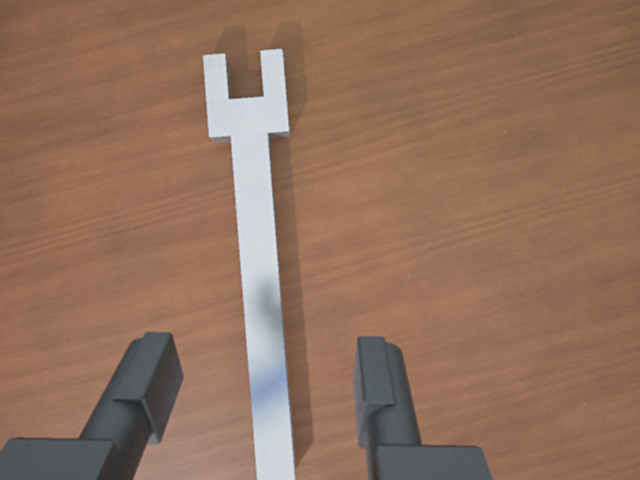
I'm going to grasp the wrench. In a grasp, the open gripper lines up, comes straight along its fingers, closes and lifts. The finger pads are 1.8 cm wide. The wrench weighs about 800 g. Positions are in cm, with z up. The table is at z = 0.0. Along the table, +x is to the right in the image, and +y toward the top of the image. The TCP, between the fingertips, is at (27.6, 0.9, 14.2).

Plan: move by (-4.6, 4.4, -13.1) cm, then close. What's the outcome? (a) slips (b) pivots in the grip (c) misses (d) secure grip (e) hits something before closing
e

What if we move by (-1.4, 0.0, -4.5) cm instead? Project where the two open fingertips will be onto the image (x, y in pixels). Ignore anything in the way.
(184, 326) and (311, 328)
